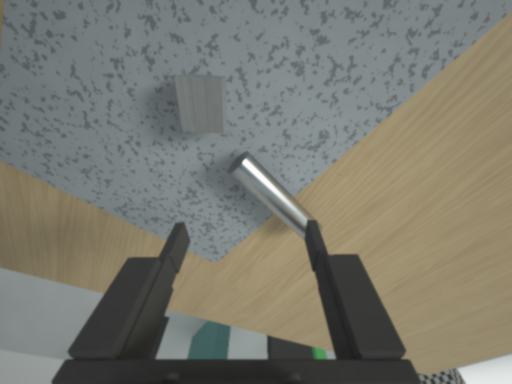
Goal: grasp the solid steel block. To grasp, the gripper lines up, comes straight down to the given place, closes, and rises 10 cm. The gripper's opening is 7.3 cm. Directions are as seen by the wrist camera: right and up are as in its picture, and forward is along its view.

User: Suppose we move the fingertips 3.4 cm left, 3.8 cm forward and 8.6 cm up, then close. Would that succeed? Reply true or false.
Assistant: true
